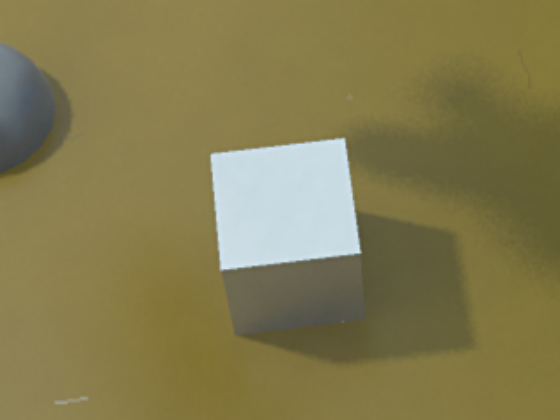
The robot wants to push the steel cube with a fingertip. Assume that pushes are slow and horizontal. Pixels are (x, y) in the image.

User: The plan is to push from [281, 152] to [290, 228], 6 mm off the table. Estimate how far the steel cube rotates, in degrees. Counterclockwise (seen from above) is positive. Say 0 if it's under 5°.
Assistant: 0
